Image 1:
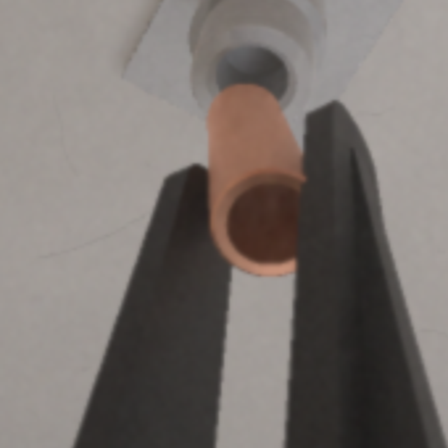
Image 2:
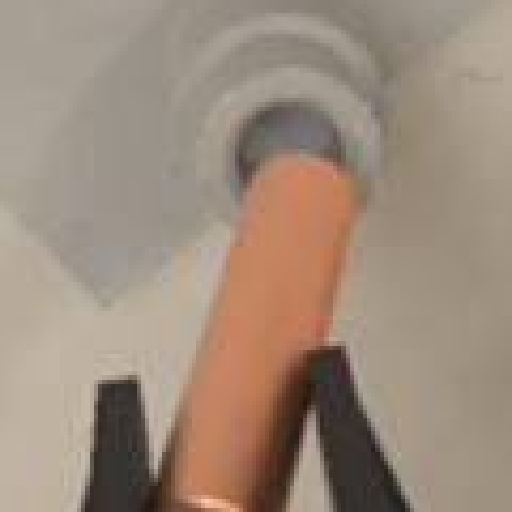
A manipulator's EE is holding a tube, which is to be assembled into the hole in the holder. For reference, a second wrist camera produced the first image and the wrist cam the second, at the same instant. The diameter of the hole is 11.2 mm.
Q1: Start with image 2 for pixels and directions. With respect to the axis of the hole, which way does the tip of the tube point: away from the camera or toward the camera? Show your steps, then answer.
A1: Tip at (302, 200)
30 mm back along its center line: (243, 413)
If it were straight, that would be at (333, 334)
The difference has a component of 66.3 px away from the camera
At about 11.33 px/mm, that's 66.3 / 11.33 = 5.9 mm
Its back end leans asin(5.9 / 30) = 11° that way, so its tip points toward the camera
Answer: toward

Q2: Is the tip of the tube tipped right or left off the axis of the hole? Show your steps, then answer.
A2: Tip at (302, 200)
30 mm back along its center line: (243, 413)
If it were straight, that would be at (333, 334)
The difference has a component of 106.9 px left
At about 12.47 px/mm, that's 106.9 / 12.47 = 8.6 mm
Its back end leans asin(8.6 / 30) = 17° that way, so its tip points right
Answer: right
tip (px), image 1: (245, 120)
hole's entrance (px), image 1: (251, 82)
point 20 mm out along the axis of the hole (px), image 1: (241, 153)
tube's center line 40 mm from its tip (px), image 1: (266, 206)
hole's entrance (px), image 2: (291, 160)
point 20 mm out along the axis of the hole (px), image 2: (308, 234)
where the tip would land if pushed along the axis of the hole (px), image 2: (292, 160)
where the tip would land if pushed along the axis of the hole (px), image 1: (250, 82)
